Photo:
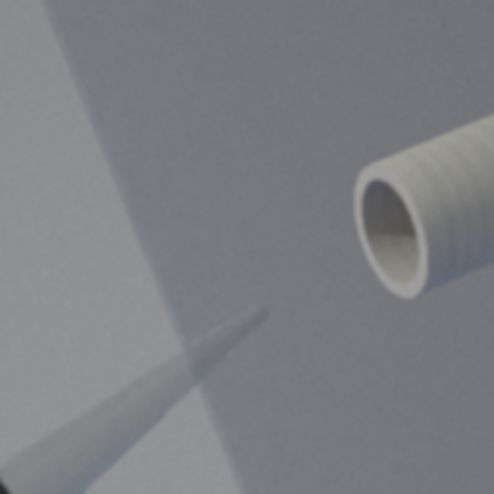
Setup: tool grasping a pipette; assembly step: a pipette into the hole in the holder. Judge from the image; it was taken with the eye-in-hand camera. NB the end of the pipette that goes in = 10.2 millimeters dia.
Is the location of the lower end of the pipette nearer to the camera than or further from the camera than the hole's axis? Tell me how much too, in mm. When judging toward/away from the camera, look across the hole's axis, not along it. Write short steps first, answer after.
Leading end at (264, 308), hole at (389, 232)
Gap along the axis ≈ 20.2 mm
Pushed straight in, it lands at (408, 248)
Its miss has a component of 12.4 px nearer to the camera
Scale that way ≈ 3.65 px/mm
Offset = 12.4 / 3.65 = 3.4 mm
Final answer: Nearer, 3.4 mm
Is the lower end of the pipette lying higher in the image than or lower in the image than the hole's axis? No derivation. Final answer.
Lower
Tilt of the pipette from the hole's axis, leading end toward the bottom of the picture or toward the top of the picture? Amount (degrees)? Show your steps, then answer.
Leading end at (264, 308)
30 mm back along its center line: (74, 455)
If it were straight, that would be at (43, 401)
The difference has a component of 61.8 px toward the bottom of the picture
At about 8.2 px/mm, that's 61.8 / 8.2 = 7.5 mm
Its back end leans asin(7.5 / 30) = 14° that way, so its leading end points toward the top of the picture
Final answer: Up, 14 degrees
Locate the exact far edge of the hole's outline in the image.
(367, 242)
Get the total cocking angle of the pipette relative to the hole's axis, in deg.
15 degrees
